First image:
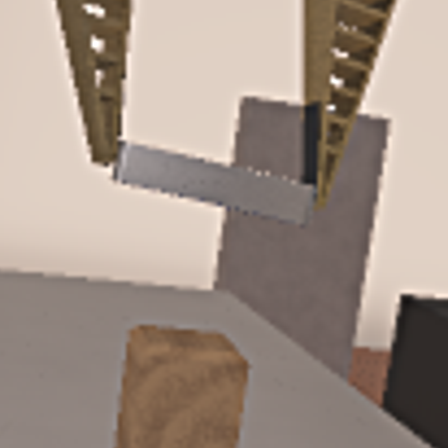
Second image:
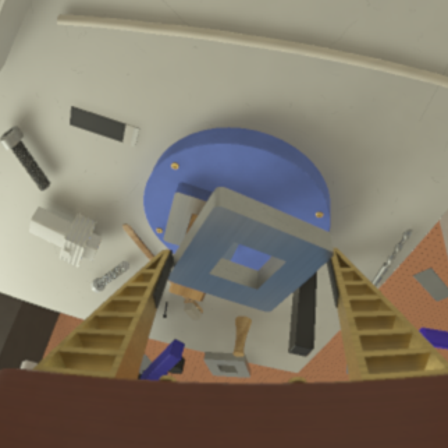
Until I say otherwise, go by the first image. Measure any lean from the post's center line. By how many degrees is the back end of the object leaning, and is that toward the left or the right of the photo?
5°, toward the right.
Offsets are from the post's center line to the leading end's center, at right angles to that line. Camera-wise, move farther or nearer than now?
Nearer
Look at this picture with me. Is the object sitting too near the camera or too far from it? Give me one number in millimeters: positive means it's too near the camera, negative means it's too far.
-87.9 mm
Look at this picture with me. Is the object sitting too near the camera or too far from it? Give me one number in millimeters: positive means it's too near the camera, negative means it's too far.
-87.9 mm
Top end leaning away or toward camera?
away
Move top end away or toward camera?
toward
